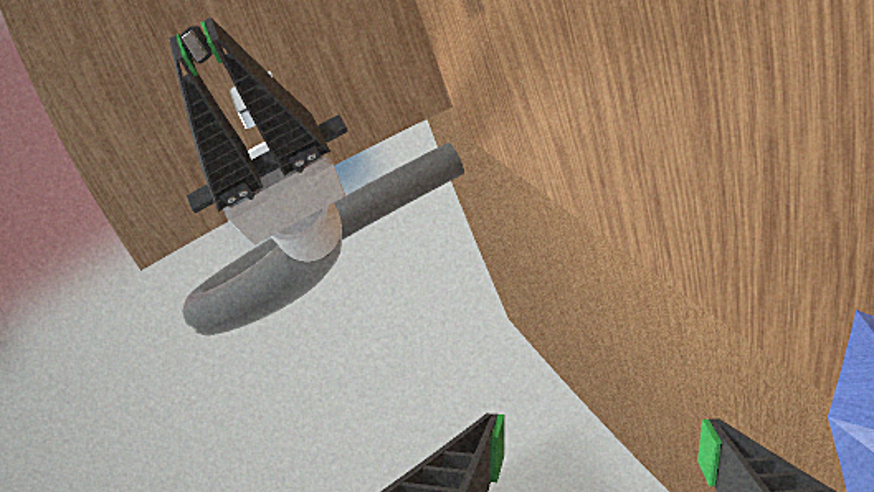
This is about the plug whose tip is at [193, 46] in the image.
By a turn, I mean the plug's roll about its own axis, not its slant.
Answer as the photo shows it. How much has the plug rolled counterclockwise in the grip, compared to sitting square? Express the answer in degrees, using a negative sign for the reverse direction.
10
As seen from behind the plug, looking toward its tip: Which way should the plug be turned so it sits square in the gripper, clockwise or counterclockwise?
counterclockwise
